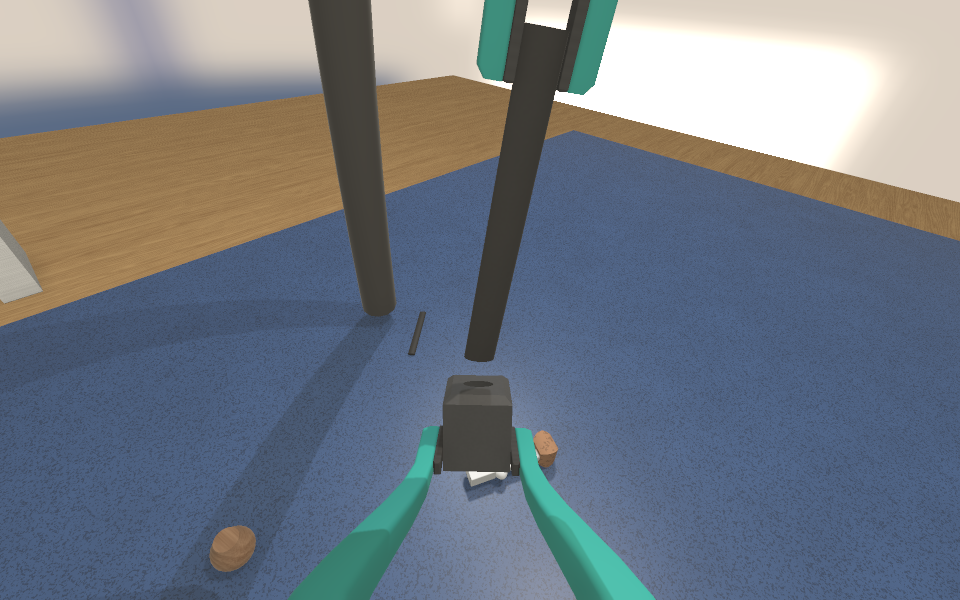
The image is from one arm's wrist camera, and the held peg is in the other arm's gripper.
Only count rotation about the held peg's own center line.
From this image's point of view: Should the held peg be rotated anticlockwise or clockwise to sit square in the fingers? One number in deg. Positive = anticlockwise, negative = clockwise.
0
